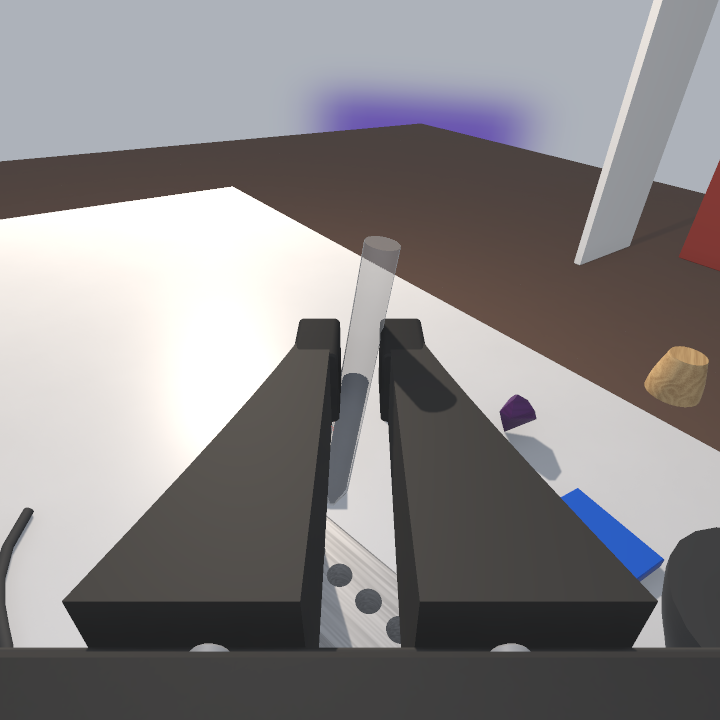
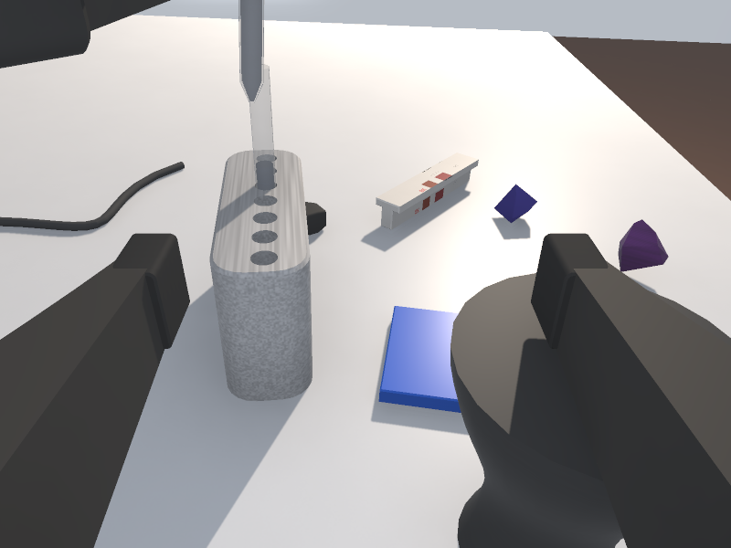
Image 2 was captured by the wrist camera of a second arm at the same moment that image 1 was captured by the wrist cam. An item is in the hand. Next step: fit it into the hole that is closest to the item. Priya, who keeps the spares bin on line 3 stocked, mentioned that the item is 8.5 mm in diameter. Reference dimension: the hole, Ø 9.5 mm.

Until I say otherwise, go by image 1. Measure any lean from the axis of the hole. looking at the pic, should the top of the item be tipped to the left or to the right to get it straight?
left

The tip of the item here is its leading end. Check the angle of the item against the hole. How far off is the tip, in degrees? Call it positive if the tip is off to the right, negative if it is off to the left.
-6°

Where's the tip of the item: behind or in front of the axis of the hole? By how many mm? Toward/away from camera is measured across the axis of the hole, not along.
In front, 0.2 mm

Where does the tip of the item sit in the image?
(331, 503)

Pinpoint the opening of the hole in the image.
(339, 575)

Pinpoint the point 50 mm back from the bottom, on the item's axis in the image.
(355, 380)

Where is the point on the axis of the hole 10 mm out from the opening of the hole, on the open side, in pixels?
(340, 558)

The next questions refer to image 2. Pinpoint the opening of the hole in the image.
(265, 200)

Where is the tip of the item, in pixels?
(251, 102)

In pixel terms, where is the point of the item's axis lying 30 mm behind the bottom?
(251, 17)

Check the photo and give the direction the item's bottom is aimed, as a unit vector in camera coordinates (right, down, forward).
[-0.11, 0.77, 0.63]

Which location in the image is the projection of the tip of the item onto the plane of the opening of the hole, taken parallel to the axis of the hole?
(259, 198)

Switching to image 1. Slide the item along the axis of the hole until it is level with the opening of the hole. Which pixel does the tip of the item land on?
(329, 575)

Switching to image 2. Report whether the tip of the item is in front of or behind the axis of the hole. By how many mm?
Behind, 2.7 mm

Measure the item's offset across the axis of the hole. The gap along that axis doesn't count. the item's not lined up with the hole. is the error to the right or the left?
to the left
